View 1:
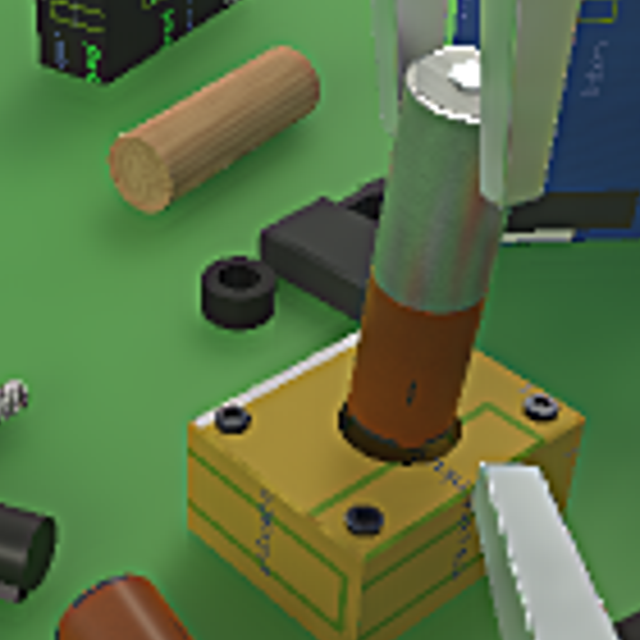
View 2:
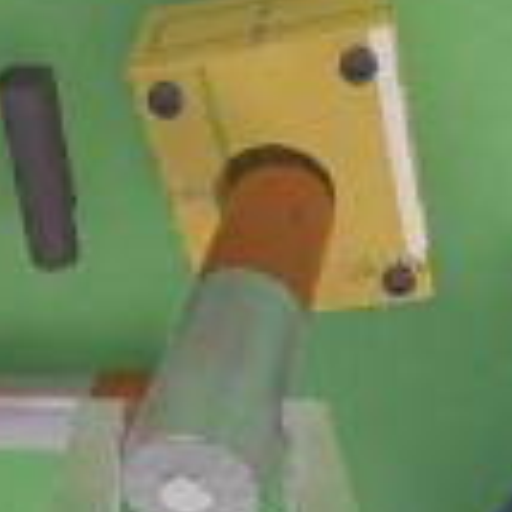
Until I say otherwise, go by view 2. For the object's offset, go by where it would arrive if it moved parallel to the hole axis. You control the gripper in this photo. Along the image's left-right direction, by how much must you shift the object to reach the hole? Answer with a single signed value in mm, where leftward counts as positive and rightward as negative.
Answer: +1.6 mm
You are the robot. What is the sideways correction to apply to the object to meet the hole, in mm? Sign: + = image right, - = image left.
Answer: -1.6 mm
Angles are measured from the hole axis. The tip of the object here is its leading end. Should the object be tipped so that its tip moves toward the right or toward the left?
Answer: Its tip should move toward the left.
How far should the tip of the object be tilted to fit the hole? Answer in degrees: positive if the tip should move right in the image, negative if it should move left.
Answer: -7°
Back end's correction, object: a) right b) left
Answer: a
